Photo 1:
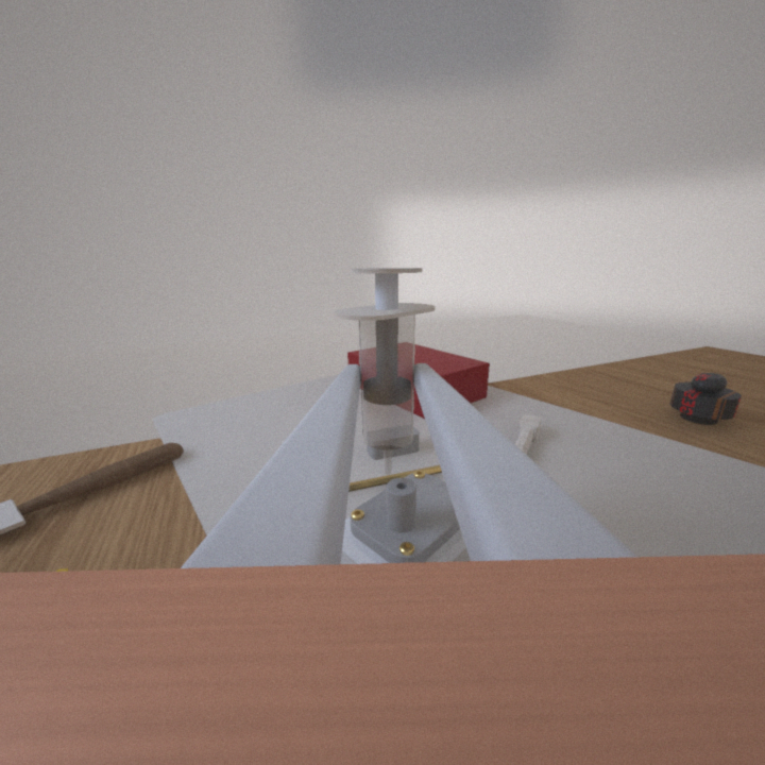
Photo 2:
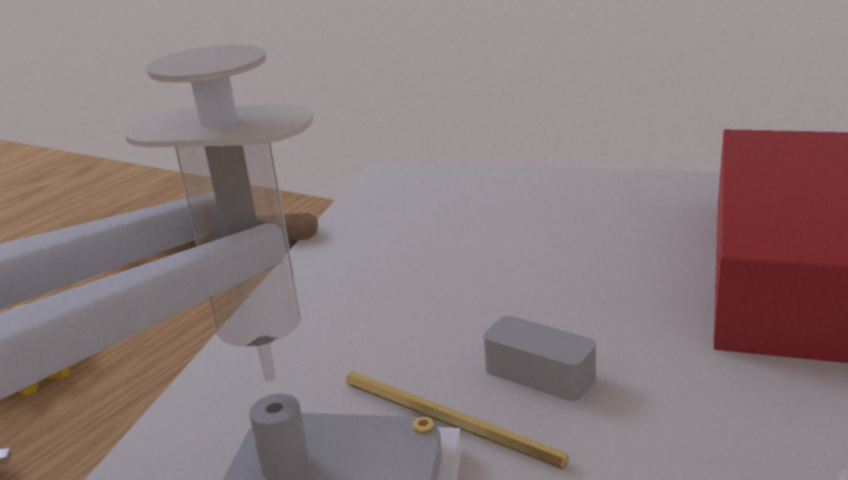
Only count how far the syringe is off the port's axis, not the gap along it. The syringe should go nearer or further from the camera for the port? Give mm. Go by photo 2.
Nearer, 7 mm.
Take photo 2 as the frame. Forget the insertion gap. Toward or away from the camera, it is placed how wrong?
Too far away from the camera
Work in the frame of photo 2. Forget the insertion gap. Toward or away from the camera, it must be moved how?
Toward the camera
